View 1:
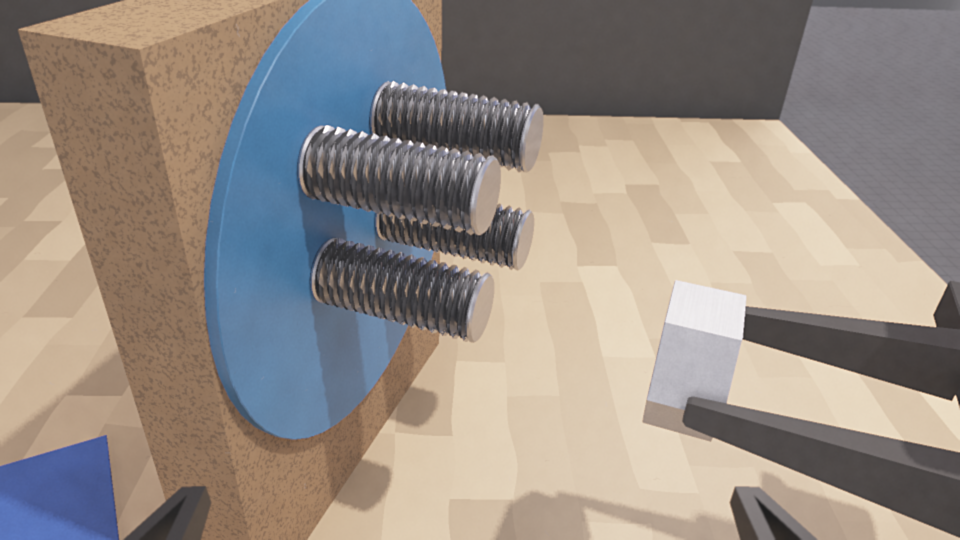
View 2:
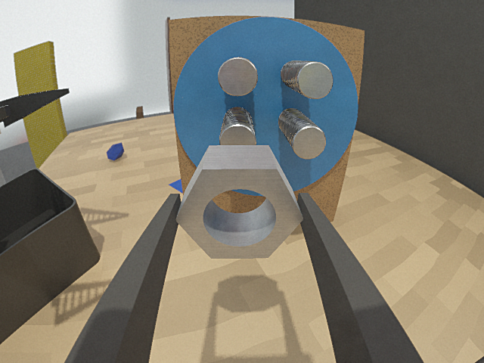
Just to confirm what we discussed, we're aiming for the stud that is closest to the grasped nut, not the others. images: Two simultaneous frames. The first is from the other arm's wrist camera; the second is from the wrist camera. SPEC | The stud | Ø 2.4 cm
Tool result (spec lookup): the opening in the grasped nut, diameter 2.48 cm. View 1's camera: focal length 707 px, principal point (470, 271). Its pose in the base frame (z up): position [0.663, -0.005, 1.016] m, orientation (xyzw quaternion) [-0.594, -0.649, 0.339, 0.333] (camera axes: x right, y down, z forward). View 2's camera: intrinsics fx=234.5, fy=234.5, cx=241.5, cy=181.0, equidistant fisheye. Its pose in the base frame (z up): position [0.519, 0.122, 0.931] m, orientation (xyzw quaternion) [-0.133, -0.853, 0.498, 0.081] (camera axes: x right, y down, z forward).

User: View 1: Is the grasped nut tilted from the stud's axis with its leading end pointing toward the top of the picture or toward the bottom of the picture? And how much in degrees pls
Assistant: 0°
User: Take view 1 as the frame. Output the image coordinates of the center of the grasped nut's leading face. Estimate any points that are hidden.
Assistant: (658, 352)
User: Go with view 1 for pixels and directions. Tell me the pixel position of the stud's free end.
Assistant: (483, 308)
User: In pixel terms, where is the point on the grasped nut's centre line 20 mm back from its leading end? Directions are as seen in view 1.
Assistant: (727, 369)
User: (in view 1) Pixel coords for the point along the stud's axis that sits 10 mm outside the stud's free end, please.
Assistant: (512, 316)
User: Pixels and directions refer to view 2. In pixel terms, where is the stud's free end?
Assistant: (237, 142)
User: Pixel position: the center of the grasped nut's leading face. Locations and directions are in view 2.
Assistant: (238, 189)
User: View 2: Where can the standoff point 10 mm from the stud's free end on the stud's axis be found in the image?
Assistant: (237, 148)
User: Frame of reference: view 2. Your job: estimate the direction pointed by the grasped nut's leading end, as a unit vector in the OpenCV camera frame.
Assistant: [-0.02, -0.49, 0.87]
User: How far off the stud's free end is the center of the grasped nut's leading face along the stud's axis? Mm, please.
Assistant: 55.9 mm
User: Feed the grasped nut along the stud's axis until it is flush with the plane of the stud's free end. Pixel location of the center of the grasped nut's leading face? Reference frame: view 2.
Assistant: (238, 142)
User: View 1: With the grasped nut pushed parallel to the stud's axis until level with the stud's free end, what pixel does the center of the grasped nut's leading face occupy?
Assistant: (483, 308)
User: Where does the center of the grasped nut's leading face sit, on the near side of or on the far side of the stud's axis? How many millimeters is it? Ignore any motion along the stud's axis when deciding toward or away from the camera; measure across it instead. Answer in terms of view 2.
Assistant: far side, 0.1 mm
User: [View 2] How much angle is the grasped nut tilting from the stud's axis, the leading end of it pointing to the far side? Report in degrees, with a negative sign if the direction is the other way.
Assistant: 0
